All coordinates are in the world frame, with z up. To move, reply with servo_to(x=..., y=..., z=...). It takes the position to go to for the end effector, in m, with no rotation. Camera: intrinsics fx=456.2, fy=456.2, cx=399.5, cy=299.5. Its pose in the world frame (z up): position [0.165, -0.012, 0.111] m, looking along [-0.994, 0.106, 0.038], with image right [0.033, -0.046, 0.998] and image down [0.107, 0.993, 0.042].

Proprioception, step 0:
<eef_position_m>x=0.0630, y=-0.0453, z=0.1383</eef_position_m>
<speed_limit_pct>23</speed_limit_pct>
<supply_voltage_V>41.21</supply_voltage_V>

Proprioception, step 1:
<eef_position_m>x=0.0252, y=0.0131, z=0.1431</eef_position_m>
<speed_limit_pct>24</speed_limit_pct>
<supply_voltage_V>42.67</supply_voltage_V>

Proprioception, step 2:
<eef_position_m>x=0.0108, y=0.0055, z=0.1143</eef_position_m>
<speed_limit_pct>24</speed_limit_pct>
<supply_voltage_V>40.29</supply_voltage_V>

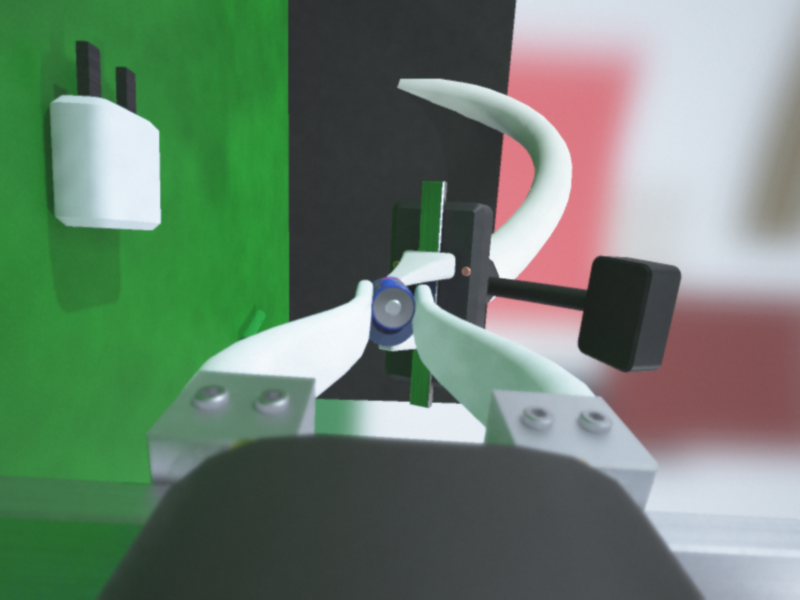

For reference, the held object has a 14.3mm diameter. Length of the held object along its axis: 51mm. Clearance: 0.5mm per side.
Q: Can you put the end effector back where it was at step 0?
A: servo_to(x=0.0630, y=-0.0453, z=0.1383)
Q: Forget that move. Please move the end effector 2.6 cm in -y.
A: servo_to(x=0.0108, y=-0.0205, z=0.1143)
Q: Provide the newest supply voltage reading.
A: 40.29 V
